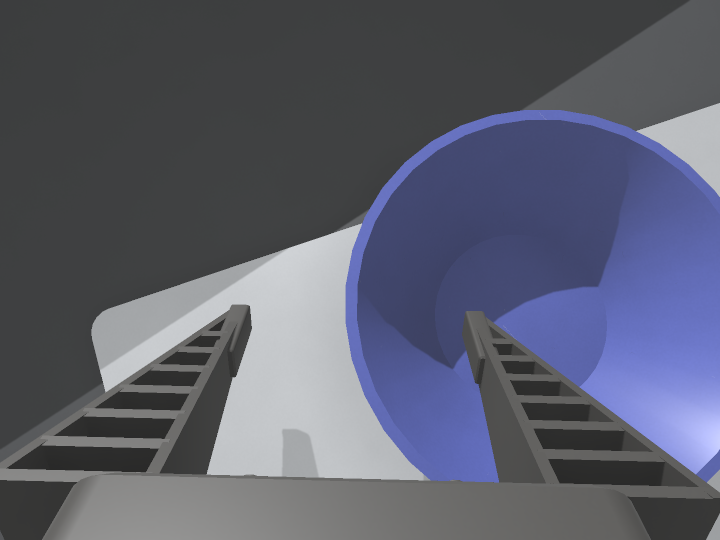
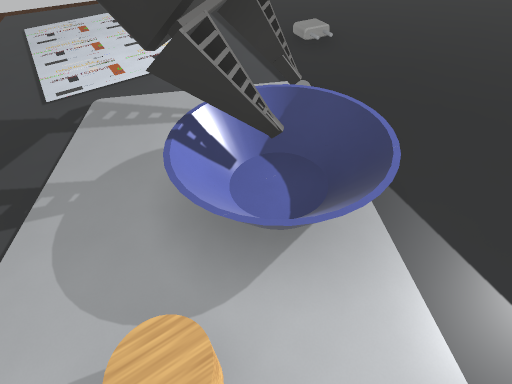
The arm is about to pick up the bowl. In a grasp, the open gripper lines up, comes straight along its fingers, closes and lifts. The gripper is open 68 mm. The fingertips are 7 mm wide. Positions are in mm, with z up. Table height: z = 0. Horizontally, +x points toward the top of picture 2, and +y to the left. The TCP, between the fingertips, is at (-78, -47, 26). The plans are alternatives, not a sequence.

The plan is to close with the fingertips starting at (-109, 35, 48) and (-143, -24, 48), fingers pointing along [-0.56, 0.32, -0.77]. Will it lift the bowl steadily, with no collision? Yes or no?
No

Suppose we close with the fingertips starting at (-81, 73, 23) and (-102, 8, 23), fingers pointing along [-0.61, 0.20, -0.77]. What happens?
A finger hits the bowl on the way in.

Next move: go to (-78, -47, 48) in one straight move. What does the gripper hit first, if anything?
Nothing

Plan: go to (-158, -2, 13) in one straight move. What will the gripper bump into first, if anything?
The bowl

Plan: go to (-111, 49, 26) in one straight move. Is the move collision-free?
No.
